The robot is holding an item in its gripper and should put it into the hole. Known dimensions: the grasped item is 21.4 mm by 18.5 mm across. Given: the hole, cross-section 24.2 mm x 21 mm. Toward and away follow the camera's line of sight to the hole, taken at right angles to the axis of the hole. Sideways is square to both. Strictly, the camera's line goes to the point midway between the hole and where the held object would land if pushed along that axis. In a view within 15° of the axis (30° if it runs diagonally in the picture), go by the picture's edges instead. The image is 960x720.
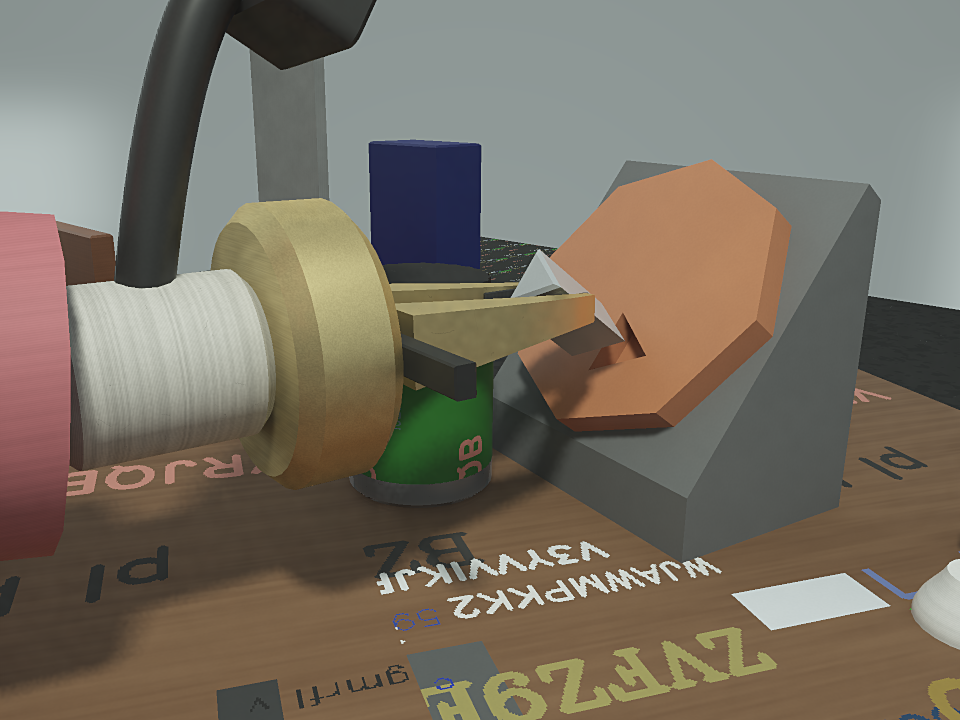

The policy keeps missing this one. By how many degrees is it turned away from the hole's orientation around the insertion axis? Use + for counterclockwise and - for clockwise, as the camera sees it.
3°
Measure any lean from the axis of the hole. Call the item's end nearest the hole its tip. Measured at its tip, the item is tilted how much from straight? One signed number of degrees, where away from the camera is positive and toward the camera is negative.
+3°
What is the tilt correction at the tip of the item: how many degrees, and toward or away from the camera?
3° toward the camera
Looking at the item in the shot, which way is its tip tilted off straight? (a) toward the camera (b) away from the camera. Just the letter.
b
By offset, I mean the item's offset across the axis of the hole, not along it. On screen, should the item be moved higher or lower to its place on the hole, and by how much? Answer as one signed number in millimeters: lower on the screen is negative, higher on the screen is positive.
+0.8 mm
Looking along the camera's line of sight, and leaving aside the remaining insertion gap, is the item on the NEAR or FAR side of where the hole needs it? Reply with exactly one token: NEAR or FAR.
FAR
